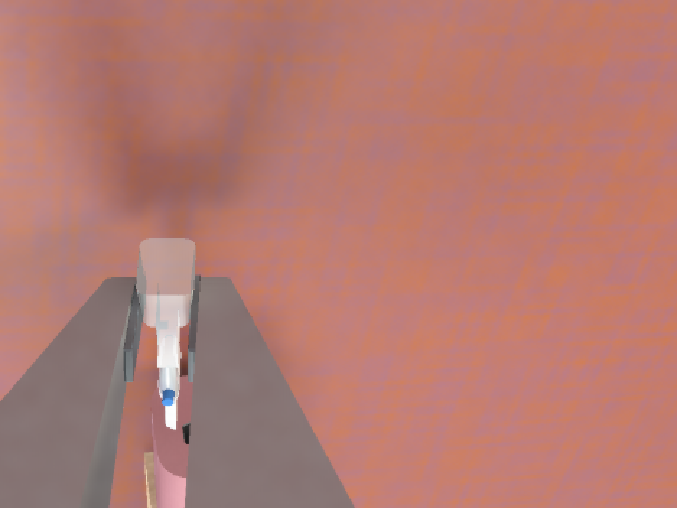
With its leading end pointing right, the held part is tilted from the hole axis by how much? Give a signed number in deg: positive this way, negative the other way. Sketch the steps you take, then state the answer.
Leading end at (171, 418)
30 mm back along its center line: (168, 326)
If it were straight, that would be at (167, 320)
The difference has a component of 0.6 px right
At about 5.21 px/mm, that's 0.6 / 5.21 = 0.1 mm
Its back end leans asin(0.1 / 30) = 0° that way
=> 0
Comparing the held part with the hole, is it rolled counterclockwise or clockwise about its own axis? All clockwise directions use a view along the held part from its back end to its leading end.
clockwise
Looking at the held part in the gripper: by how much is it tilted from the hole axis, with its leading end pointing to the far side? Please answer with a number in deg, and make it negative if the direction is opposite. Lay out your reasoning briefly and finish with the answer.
If it were straight, the held part would be seen about 37° from end-on
It's seen about 34° from end-on
Its back end leans 37 - 34 = 3° to the near side, so its leading end points to the far side
=> 3
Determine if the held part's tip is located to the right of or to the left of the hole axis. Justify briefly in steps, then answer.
Leading end at (171, 418), hole at (190, 433)
Gap along the axis ≈ 4.0 mm
Pushed straight in, it lands at (171, 430)
Its miss has a component of 18.4 px left
Scale that way ≈ 4.73 px/mm
Offset = 18.4 / 4.73 = 3.9 mm
=> left
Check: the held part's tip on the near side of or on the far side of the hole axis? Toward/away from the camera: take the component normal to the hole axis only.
far side
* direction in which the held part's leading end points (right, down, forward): [-0.02, 0.78, 0.62]
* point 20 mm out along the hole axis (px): (188, 372)
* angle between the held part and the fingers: 68°
